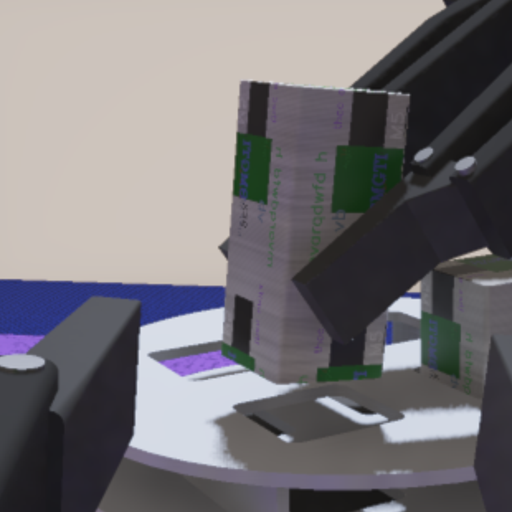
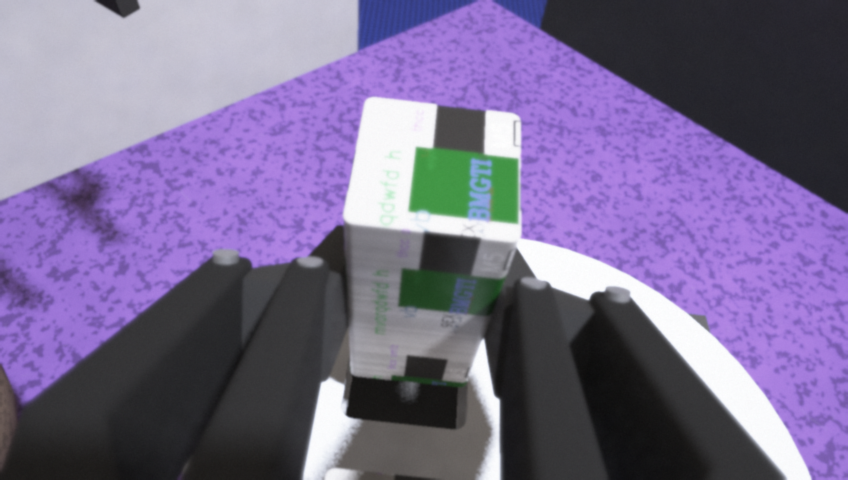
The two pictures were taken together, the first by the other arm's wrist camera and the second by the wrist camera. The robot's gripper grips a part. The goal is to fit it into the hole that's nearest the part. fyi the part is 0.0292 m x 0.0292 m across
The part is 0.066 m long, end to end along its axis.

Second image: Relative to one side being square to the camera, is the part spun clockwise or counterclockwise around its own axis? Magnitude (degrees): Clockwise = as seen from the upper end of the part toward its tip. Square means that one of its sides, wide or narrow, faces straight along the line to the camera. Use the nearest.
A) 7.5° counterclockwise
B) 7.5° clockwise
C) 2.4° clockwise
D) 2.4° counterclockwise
D
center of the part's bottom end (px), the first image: [300, 365]
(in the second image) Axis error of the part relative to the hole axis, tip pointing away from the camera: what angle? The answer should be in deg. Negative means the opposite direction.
+6.8
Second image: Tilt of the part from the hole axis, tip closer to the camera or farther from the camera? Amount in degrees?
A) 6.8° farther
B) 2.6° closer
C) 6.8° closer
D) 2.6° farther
A
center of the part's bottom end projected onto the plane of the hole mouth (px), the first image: [301, 414]
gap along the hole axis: 12 mm
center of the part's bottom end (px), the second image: [413, 328]
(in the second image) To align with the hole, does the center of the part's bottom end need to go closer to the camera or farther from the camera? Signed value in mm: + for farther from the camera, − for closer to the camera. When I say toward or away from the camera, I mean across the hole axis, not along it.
-4
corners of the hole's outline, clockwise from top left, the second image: [356, 310], [469, 323], [466, 431], [338, 417]
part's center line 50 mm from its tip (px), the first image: [318, 155]
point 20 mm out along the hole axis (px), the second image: [414, 326]
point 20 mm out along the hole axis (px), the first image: [315, 332]
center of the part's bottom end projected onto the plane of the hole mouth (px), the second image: [410, 353]
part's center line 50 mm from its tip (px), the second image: [430, 215]
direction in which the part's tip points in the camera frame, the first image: [-0.08, 0.97, 0.21]
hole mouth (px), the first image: [317, 411]
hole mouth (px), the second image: [408, 367]
